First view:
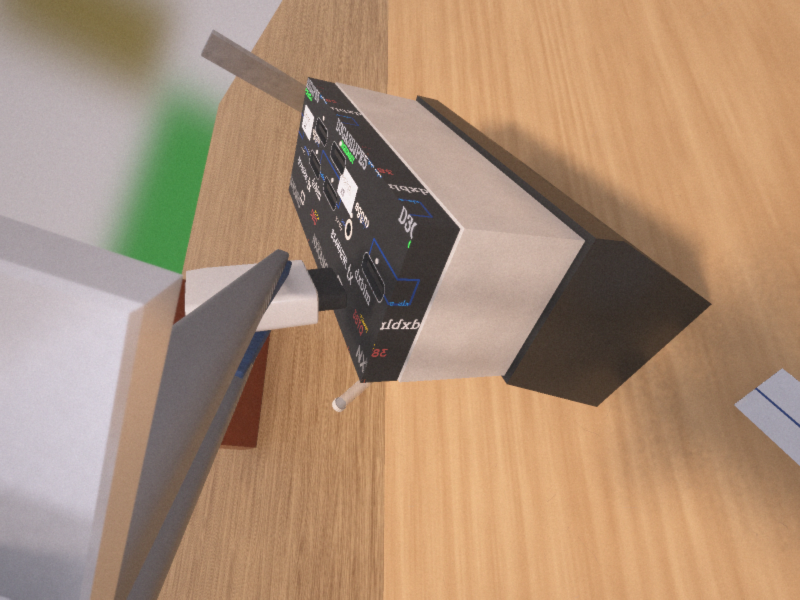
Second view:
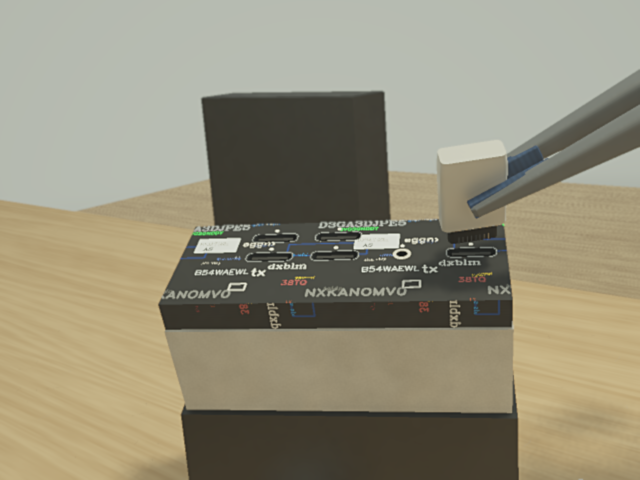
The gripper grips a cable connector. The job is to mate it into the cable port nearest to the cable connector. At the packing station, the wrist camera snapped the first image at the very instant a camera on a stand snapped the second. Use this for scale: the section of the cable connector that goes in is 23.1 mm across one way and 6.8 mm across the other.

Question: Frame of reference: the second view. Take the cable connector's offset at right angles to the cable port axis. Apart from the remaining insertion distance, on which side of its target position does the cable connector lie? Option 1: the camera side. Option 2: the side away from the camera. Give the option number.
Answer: 1

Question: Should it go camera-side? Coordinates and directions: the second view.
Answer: No.

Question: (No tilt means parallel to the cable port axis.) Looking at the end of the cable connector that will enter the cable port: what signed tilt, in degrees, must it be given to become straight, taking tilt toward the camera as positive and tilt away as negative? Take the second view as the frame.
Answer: 10°

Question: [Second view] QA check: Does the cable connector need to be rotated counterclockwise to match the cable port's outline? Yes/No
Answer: No

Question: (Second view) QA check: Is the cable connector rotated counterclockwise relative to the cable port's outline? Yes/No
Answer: Yes

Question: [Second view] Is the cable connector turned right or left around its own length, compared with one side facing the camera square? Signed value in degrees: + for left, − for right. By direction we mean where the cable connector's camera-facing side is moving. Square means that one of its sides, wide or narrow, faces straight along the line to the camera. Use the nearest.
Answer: -12
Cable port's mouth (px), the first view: [372, 276]
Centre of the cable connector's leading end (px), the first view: [338, 286]
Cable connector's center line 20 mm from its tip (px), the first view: [281, 292]
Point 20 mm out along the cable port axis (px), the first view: [319, 274]
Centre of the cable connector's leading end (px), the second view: [472, 236]
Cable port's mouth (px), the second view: [471, 252]
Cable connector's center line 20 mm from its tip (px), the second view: [471, 204]
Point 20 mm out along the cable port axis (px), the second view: [470, 217]
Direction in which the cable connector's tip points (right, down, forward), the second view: [0.13, 0.73, 0.67]
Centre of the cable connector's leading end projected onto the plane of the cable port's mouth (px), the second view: [472, 258]
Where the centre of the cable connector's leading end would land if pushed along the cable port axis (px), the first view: [369, 287]

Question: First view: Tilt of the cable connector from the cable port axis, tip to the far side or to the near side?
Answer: Near side

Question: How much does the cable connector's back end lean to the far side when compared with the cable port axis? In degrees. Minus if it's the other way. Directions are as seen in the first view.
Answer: 5
